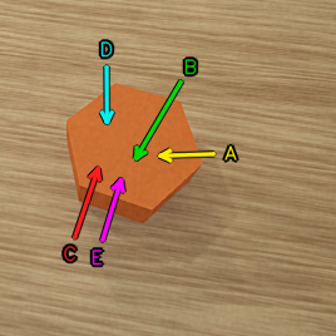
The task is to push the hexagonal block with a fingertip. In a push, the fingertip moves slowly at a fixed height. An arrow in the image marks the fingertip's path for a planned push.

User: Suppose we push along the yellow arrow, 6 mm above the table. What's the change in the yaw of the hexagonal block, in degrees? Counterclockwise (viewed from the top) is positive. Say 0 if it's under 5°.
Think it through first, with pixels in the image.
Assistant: The push goes from [213, 154] to [160, 155].
In the image, it goes mostly left.
The center of mass is at [129, 151]. Projected to the push's height, it's at [127, 156].
The push's line passes through the center of mass.
Pushing left, through the center of mass, slides it with almost no turn.
Answer: 0
